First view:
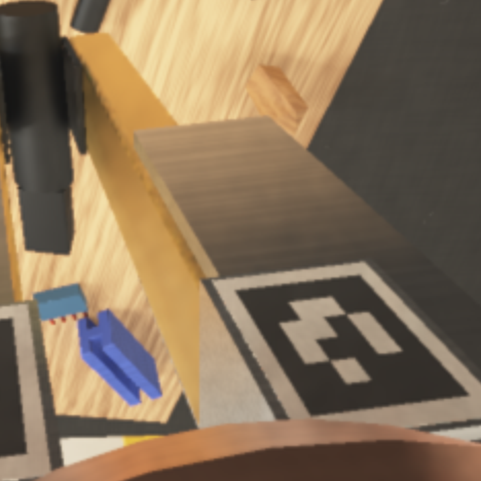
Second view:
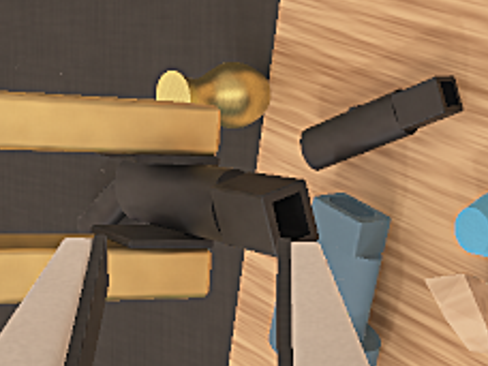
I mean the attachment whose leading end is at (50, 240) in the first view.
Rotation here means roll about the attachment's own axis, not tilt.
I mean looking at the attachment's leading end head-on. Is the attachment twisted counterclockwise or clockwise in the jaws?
Counterclockwise
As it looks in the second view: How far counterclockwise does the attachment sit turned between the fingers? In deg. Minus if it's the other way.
19.5
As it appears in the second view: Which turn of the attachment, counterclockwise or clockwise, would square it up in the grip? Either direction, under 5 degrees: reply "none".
Clockwise
